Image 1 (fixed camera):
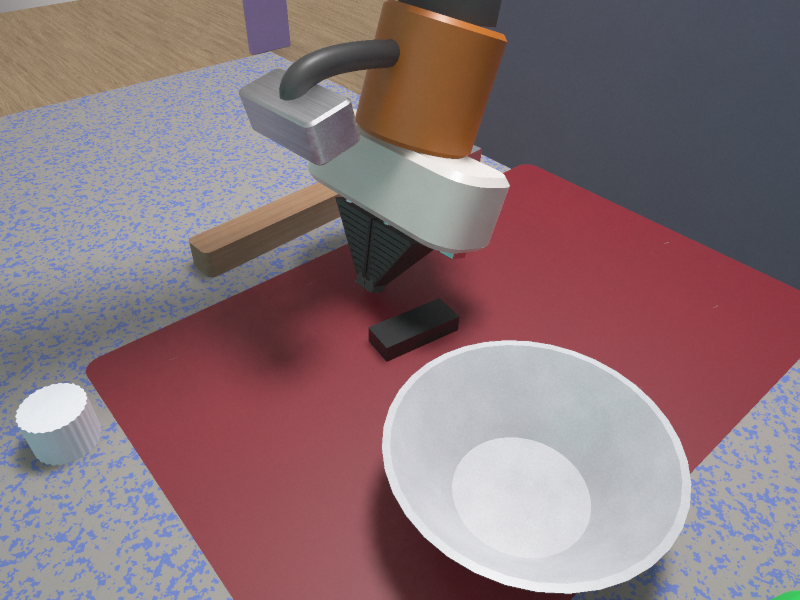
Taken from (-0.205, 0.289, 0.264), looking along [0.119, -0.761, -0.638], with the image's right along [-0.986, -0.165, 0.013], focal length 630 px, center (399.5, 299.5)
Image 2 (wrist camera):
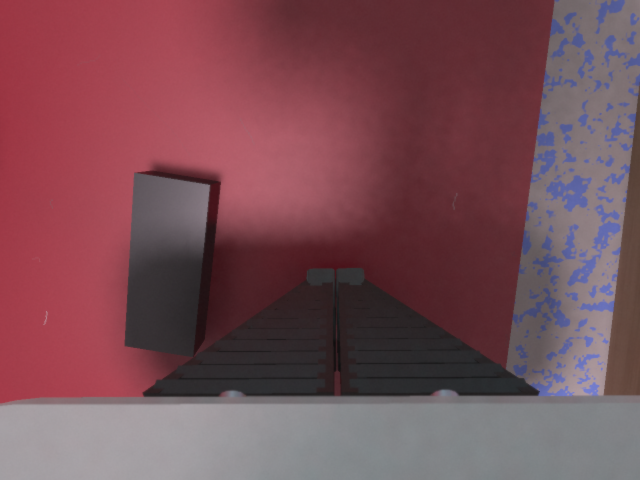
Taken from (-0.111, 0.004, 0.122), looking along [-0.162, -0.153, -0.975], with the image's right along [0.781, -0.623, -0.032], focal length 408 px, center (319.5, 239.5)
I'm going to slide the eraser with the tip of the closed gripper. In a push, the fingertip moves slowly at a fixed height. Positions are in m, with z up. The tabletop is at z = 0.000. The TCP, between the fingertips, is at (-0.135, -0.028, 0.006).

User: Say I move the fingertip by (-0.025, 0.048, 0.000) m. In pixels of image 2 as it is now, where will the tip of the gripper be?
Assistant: (165, 211)

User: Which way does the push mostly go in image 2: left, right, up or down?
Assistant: left

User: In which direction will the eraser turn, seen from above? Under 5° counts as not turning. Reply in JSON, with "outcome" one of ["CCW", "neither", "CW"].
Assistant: {"outcome": "CCW"}

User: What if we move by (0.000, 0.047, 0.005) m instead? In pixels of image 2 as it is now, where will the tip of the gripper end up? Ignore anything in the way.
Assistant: (228, 159)

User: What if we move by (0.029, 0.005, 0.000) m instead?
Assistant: (406, 211)
